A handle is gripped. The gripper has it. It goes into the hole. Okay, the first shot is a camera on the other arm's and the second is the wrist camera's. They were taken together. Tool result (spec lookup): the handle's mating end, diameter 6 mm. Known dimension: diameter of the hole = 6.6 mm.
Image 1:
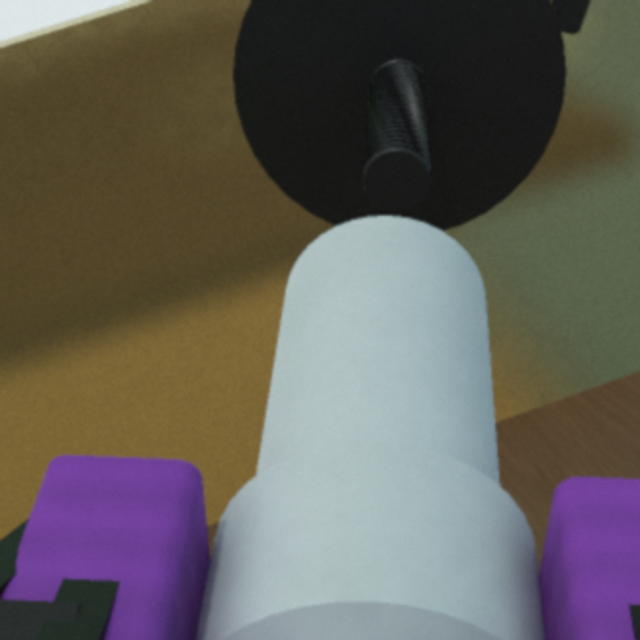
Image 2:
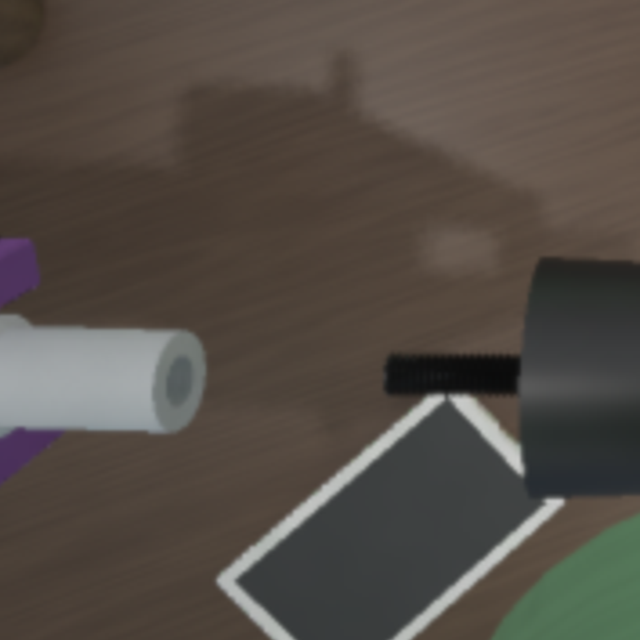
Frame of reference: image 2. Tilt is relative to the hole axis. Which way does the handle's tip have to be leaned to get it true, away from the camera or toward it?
Away
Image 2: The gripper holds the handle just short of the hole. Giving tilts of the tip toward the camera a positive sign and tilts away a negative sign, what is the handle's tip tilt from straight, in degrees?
+1.6°
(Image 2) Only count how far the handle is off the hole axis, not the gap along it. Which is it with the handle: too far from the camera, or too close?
Too far from the camera, 4 mm.
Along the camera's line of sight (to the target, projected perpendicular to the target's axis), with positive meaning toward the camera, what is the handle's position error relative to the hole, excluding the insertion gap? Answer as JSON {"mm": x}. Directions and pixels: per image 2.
{"mm": -4}
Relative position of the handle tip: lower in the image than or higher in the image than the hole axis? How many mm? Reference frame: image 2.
2 mm higher
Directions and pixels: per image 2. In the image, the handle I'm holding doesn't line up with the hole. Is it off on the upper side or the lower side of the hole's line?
upper
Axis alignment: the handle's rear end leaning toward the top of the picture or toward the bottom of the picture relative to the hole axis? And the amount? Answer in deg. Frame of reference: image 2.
1.2° up
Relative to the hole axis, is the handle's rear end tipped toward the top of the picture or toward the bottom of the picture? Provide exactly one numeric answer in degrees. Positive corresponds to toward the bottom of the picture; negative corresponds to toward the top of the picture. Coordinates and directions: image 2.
-1.2
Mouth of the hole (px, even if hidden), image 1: [385, 305]
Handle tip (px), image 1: [396, 181]
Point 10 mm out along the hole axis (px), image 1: [388, 226]
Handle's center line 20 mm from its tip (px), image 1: [398, 88]
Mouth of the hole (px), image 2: [180, 381]
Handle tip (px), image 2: [389, 374]
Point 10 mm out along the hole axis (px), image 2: [258, 383]
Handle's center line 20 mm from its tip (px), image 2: [539, 375]
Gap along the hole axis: 25 mm
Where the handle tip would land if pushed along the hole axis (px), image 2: [198, 368]
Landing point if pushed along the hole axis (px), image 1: [390, 363]
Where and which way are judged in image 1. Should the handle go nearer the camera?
Yes
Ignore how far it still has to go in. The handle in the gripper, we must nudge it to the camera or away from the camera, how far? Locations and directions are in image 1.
To the camera, 5 mm.
